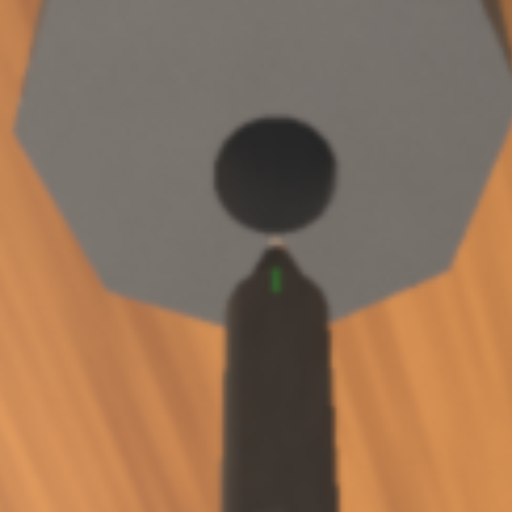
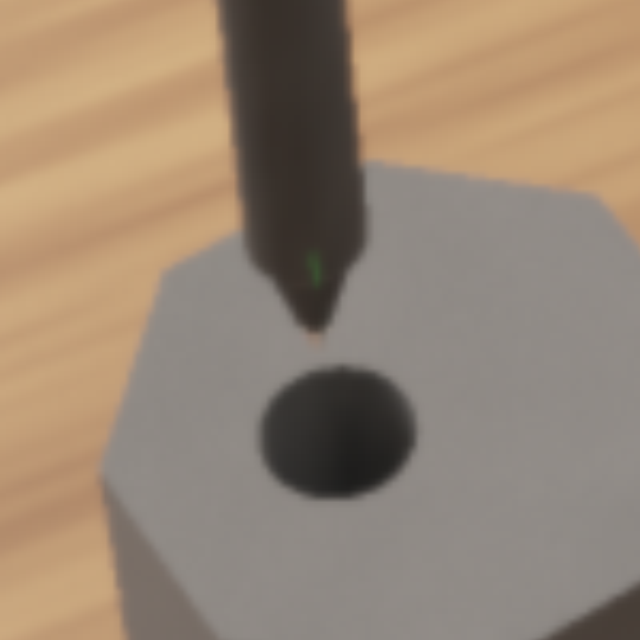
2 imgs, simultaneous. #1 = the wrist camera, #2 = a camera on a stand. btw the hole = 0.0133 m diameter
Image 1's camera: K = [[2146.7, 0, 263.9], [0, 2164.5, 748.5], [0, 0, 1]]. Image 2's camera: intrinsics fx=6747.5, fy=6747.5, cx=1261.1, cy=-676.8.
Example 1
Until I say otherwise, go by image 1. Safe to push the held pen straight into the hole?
Yes. It's lined up and straight, so slide it straight in.
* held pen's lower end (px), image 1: (276, 241)
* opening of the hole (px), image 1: (275, 176)
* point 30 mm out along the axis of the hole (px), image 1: (277, 314)
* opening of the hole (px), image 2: (338, 432)
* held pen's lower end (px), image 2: (317, 344)
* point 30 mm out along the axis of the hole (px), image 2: (315, 224)
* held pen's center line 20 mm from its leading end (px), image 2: (302, 203)
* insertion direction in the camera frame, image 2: [-0.04, 0.68, 0.73]
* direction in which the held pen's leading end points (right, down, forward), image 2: [-0.04, 0.68, 0.73]
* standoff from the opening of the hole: 13.1 mm
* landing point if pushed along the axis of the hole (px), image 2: (326, 433)
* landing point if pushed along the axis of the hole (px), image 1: (275, 184)
